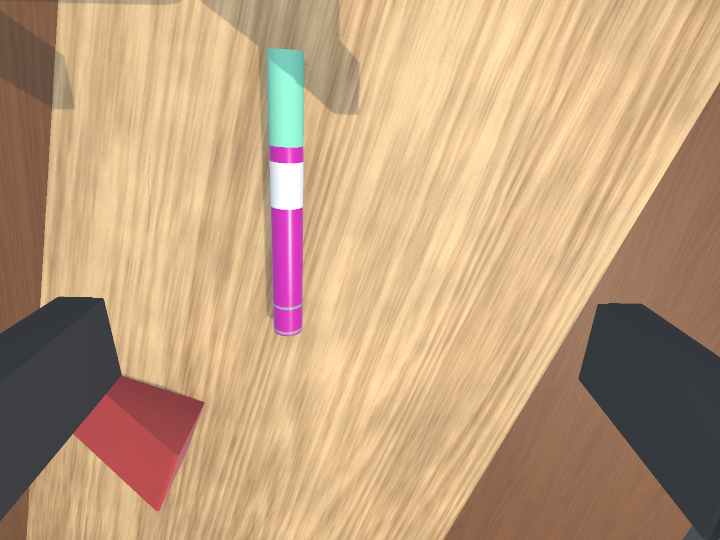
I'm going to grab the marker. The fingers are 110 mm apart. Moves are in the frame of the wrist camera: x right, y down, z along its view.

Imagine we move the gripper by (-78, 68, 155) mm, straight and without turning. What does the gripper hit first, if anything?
The wedge

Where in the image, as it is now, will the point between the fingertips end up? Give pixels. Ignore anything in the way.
(226, 410)

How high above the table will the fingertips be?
14 mm

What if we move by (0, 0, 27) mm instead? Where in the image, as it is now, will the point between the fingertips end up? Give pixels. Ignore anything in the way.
(354, 325)

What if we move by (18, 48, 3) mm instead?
(429, 538)

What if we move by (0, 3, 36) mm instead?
(354, 331)

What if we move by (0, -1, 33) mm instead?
(354, 318)
